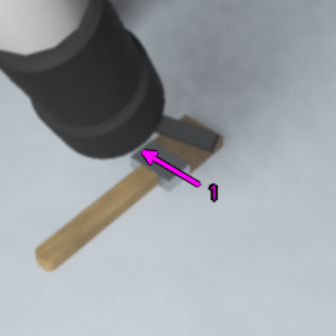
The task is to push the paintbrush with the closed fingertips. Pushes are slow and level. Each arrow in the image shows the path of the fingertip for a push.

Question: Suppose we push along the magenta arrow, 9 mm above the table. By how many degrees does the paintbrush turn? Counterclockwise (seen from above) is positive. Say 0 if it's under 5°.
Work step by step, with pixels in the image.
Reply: The push goes from (198, 184) to (144, 152).
In the image, it goes mostly left.
The center of mass is at (145, 178).
The push's line passes above the center of mass.
Pushing left, above the center of mass, turns it counterclockwise.
Answer: 22
